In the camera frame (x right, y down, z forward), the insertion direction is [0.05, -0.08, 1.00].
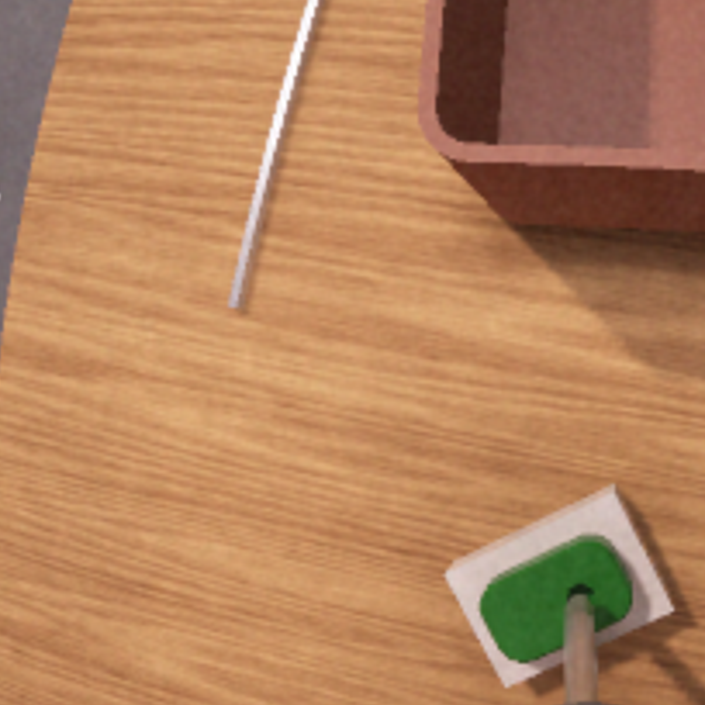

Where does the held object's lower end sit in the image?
(579, 605)
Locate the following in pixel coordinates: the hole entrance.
(580, 596)
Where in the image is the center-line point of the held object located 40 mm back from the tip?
(583, 704)
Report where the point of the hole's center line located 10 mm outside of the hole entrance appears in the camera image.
(577, 611)
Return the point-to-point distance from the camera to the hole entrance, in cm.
16.8 cm
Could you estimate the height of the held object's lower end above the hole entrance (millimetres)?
6 mm
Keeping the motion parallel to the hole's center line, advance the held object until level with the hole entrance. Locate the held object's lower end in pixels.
(580, 596)
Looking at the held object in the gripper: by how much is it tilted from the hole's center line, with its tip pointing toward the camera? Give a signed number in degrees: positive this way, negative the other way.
3.1
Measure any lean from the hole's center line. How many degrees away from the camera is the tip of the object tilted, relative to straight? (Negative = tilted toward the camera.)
-3.1°
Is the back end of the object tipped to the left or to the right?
right
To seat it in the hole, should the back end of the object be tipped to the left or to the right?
left
